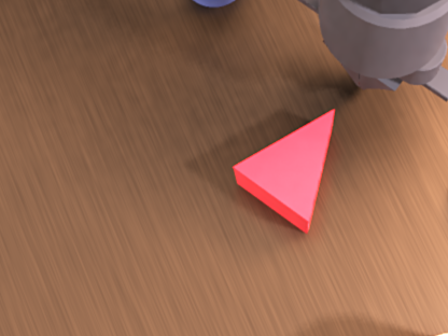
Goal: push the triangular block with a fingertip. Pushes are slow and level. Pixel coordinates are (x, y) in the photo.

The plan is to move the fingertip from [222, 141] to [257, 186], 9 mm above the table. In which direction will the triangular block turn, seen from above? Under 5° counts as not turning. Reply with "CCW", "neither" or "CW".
CCW
